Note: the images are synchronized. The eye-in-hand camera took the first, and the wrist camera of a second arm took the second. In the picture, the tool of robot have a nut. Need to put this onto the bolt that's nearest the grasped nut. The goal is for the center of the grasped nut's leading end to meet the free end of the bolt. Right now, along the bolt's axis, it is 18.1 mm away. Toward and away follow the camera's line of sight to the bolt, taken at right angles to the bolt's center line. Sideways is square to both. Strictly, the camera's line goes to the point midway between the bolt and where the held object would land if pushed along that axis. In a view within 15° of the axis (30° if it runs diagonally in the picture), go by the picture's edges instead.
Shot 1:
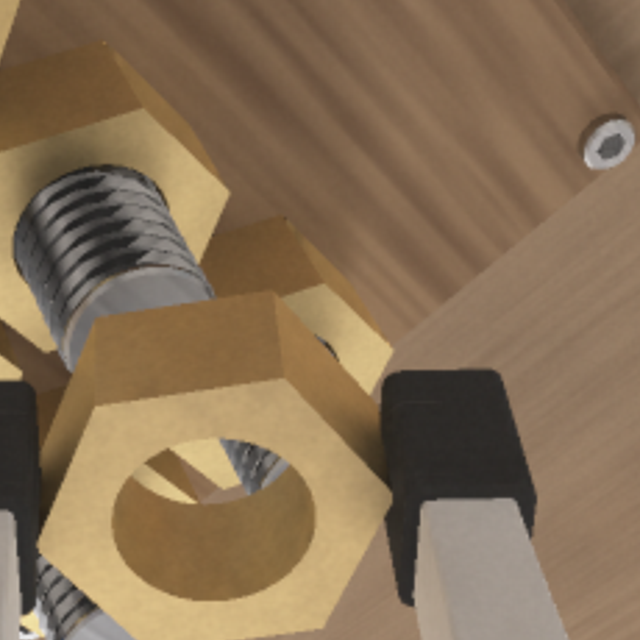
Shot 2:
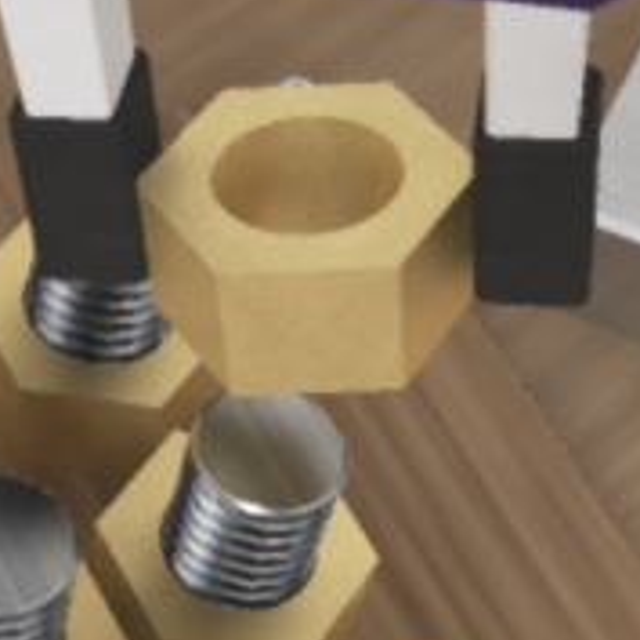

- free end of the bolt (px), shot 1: (143, 336)
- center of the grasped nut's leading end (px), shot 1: (207, 427)
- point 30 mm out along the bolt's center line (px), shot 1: (251, 551)
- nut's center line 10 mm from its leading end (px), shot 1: (212, 496)
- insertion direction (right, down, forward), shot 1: [-0.32, -0.67, 0.67]
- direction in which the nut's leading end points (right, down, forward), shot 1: [-0.03, -0.61, 0.79]
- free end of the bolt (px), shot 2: (270, 446)
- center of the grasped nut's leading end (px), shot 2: (316, 297)
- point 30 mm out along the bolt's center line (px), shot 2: (338, 240)
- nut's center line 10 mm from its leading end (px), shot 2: (310, 207)
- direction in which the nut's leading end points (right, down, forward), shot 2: [0.04, 0.68, 0.73]
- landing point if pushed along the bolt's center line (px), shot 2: (277, 416)
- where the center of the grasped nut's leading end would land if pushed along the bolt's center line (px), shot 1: (143, 304)
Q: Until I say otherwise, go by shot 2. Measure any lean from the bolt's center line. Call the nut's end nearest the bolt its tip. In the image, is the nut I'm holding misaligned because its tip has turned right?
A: Yes
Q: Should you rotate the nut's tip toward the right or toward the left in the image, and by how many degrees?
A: Toward the left, 17°
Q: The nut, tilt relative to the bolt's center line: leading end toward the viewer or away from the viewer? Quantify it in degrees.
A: 6 degrees toward
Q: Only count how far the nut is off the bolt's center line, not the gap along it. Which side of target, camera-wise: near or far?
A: Far.
